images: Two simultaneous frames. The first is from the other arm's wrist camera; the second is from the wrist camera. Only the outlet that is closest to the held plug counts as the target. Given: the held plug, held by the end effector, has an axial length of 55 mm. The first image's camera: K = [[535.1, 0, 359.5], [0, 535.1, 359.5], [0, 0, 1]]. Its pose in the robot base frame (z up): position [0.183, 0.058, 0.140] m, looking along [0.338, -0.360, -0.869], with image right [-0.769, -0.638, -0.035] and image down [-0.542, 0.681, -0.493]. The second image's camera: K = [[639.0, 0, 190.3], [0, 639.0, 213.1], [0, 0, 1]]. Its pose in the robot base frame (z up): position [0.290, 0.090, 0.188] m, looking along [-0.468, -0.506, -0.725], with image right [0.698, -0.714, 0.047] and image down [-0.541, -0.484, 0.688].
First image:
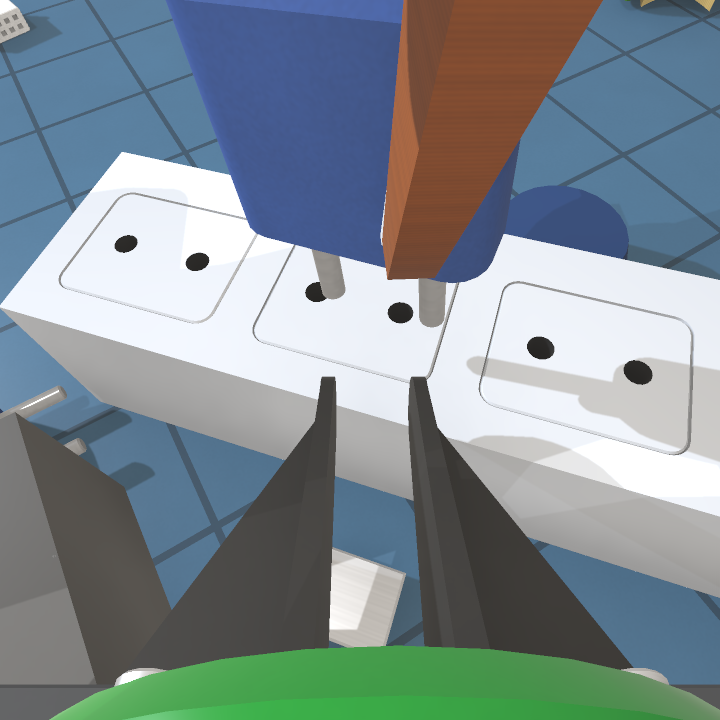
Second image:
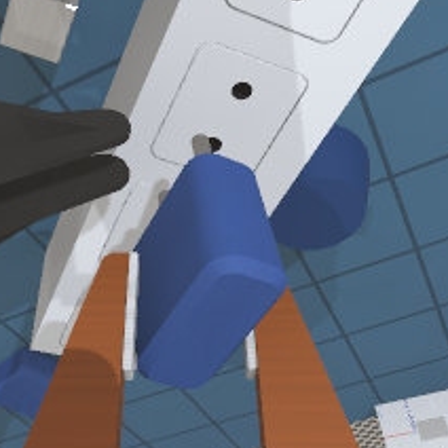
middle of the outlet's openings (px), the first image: (358, 302)
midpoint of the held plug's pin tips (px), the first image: (381, 305)
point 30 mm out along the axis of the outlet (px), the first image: (351, 197)
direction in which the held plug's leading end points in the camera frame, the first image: [0.10, 0.54, 0.84]
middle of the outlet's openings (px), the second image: (226, 118)
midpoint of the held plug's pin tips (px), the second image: (182, 168)
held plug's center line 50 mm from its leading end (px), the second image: (206, 316)
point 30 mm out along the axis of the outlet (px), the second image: (237, 192)
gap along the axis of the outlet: 16.0 mm
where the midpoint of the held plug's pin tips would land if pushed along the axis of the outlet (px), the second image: (180, 131)
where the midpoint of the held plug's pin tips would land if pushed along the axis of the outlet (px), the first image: (381, 350)
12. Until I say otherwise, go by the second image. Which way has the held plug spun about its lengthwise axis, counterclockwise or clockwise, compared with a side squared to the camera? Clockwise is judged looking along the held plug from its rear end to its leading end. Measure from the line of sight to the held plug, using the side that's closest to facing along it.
clockwise
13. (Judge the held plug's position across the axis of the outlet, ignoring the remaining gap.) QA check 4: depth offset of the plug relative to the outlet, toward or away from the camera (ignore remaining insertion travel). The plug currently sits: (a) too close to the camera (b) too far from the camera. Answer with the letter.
b
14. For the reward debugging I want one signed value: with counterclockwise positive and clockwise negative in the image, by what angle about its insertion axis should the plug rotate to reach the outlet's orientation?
5°
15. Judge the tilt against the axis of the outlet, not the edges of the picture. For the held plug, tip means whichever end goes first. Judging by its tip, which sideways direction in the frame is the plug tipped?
Left
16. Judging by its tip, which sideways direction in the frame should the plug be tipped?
Right
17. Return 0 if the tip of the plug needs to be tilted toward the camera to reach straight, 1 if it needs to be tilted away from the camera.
0
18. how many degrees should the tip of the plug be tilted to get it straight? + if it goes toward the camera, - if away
+3°
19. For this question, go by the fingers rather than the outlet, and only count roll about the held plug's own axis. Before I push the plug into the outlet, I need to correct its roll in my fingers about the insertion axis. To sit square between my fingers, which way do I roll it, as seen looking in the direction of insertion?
Counterclockwise
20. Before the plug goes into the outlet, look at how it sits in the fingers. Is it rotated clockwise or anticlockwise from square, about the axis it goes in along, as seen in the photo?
It's rotated clockwise from square.
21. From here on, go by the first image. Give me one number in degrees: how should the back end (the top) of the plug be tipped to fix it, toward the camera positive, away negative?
+3°
